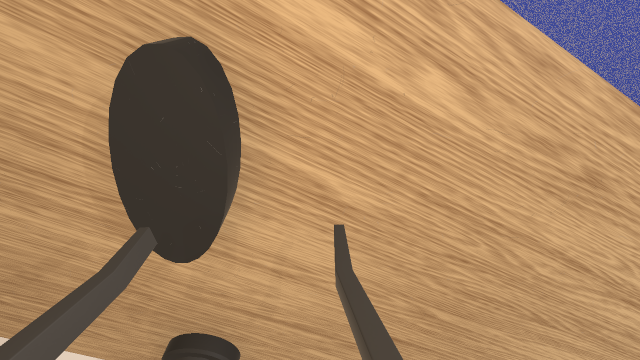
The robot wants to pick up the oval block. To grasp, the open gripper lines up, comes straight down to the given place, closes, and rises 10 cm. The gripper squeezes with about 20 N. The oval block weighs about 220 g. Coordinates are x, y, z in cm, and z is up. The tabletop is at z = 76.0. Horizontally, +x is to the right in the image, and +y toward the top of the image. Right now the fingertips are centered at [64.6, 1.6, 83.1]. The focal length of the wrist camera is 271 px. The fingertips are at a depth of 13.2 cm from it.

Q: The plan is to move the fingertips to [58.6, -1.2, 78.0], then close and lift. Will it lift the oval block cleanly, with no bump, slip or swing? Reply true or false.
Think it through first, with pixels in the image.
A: Open fingertips: [121, 212] and [245, 210]
Their height above the table: 2.0 cm
Way in: clear.
The fingers overlap it by 1.1 cm from their tips.
Width at the pads: 6.4 cm
Once gripped, the pads press on it about 10° from head-on.
Weight: about 220 g
Center of mass: [182, 168], 3.3 cm horizontally from the middle of where it's gripped
The pads can hold that.
Answer: true

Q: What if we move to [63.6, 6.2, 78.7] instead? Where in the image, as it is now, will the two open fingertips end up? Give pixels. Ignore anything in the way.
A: [149, 115] and [315, 110]

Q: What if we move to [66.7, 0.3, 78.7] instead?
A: [228, 203] and [365, 200]

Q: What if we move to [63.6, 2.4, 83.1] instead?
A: [127, 222] and [313, 220]

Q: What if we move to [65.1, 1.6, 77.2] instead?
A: [207, 173] and [339, 170]
